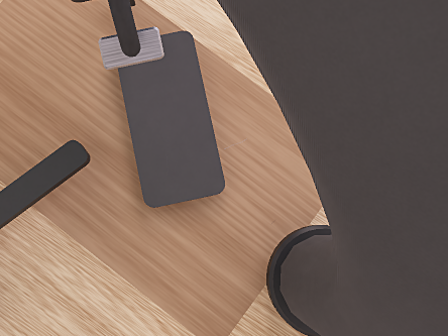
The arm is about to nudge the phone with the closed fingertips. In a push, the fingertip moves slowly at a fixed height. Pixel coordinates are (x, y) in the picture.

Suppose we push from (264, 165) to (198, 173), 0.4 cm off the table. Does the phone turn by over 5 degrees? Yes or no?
Yes
